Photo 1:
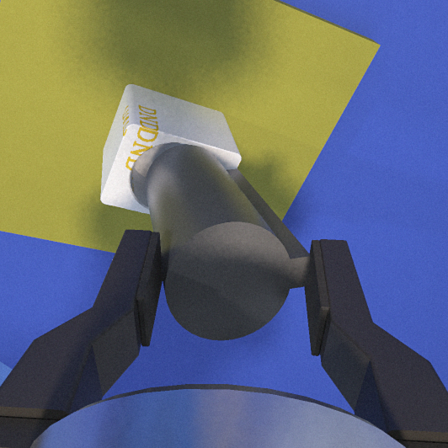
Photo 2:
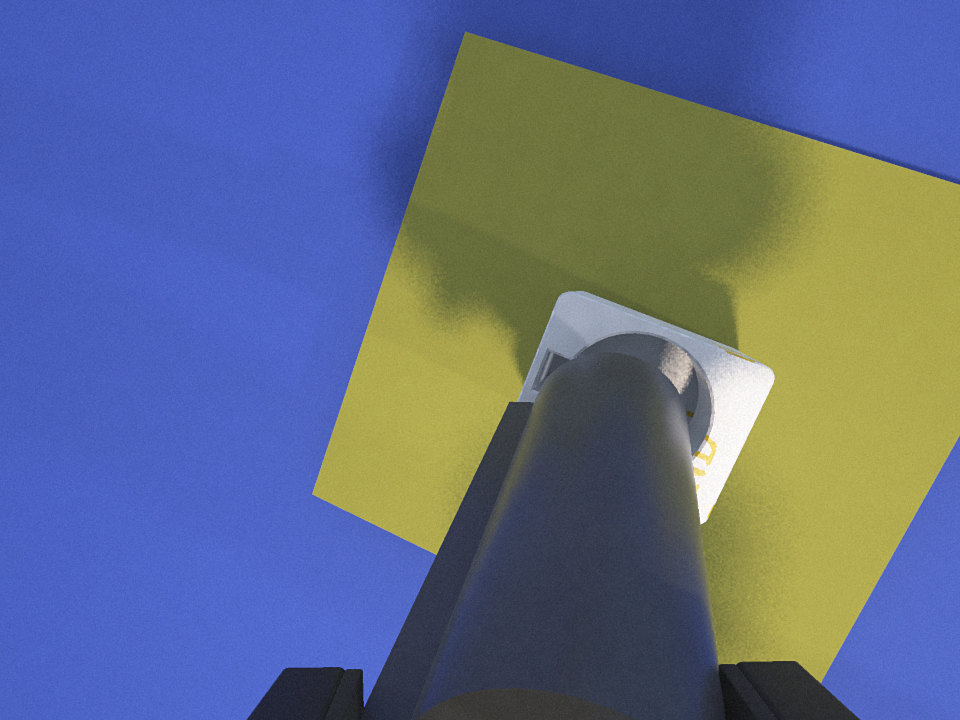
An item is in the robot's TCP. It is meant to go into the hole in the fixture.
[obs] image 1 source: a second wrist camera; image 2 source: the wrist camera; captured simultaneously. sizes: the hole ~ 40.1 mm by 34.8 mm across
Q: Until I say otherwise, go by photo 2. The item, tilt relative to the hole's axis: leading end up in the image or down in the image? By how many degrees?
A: up, 15°
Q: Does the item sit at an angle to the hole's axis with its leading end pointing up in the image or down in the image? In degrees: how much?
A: up, 15°
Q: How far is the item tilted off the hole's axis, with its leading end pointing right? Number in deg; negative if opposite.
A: +1
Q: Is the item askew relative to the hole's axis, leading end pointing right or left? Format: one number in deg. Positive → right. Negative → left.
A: +1
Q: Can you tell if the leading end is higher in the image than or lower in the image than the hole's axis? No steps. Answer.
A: lower
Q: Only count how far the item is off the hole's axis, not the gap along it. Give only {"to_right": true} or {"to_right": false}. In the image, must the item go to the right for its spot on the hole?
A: {"to_right": true}
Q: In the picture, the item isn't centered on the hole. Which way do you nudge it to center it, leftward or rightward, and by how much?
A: Rightward, 5.3 mm
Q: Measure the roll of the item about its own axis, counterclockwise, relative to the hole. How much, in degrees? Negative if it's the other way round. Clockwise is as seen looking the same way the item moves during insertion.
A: +22
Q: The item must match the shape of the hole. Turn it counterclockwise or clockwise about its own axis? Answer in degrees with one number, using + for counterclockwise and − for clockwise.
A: -22
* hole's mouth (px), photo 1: [171, 179]
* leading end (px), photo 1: [185, 183]
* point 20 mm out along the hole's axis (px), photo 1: [176, 207]
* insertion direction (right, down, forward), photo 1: [-0.19, -0.48, 0.85]
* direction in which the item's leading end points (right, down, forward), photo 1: [-0.22, -0.23, 0.95]
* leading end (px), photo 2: [607, 421]
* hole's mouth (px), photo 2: [632, 408]
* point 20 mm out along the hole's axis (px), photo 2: [633, 428]
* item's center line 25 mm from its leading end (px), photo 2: [599, 485]
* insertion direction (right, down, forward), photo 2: [0.24, -0.12, 0.96]
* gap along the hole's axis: 7.0 mm
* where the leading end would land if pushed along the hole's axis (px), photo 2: [608, 415]
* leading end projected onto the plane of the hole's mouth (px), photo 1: [184, 174]
